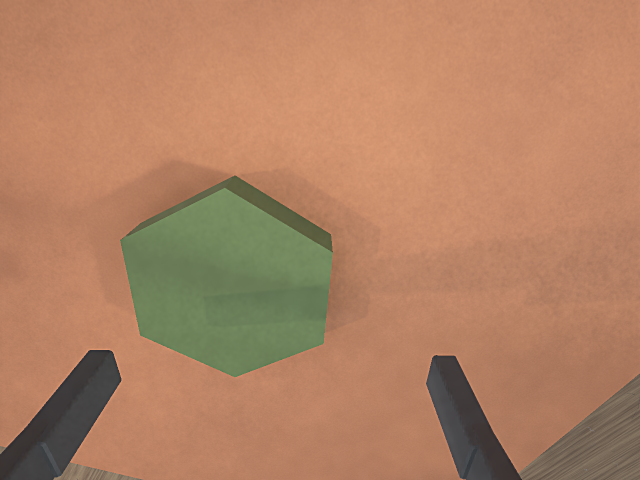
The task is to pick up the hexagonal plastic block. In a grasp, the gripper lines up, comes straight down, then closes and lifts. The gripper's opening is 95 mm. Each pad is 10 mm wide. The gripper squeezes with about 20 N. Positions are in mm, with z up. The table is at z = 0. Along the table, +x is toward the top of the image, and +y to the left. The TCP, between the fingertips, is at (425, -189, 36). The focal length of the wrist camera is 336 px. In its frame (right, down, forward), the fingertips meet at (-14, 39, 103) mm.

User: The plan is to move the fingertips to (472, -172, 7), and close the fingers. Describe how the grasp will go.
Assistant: It slips out as the fingers close.
